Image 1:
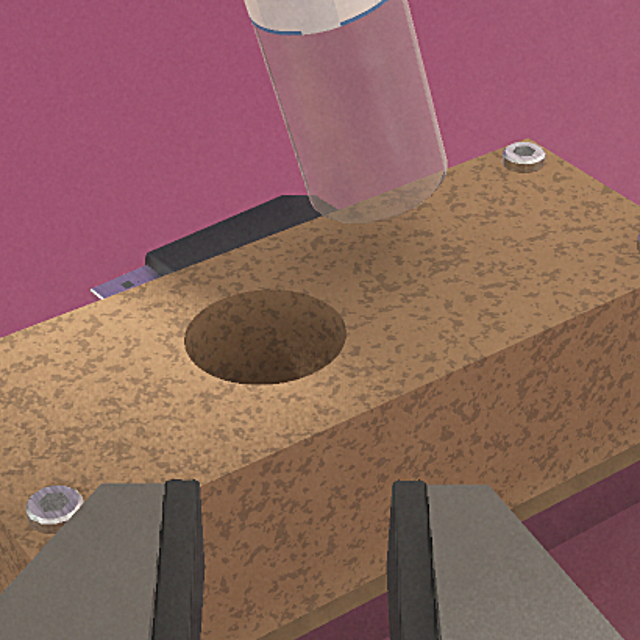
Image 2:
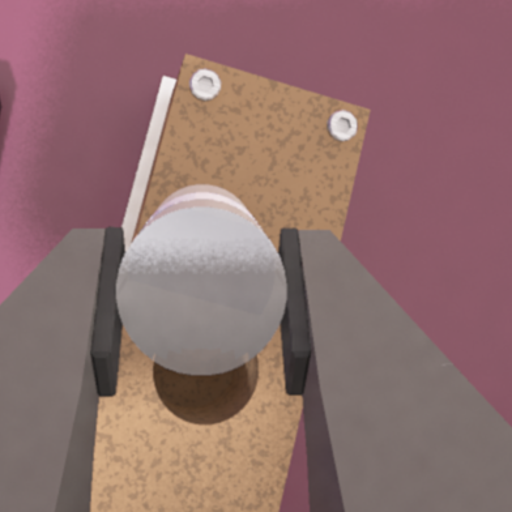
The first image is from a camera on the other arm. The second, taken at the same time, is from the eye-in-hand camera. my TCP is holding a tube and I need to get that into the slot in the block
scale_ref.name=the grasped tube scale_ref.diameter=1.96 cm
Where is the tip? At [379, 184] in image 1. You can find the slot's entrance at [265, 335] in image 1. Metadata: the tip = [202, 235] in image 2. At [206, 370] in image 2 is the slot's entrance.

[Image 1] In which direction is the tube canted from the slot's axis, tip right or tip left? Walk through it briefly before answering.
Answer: Tip at [379, 184]
20 mm back along its center line: [343, 57]
If it were straight, that would be at [377, 48]
The difference has a component of 34.8 px left
At about 7.75 px/mm, that's 34.8 / 7.75 = 4.5 mm
Its tail end leans asin(4.5 / 20) = 13° that way, so its tip points right
Answer: right
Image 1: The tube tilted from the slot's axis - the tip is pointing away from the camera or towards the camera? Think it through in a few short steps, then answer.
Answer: If it were straight, the tube would be seen about 60° from end-on
It's seen about 57° from end-on
Its tail end leans 60 - 57 = 3° towards the camera, so its tip points away from the camera
Answer: away
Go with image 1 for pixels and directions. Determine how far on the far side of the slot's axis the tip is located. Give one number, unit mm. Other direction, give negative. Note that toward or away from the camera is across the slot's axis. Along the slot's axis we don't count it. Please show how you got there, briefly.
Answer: Tip at [379, 184], slot at [265, 335]
Gap along the axis ≈ 10.0 mm
Pushed straight in, it lands at [380, 246]
Its miss has a component of 84.2 px away from the camera
Scale that way ≈ 4.13 px/mm
Offset = 84.2 / 4.13 = 20.4 mm
Answer: +20.4
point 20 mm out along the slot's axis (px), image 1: [255, 203]
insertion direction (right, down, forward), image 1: [0.01, 0.76, 0.65]
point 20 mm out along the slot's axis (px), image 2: [222, 380]
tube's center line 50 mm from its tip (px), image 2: [202, 279]
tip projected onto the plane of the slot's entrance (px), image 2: [195, 239]
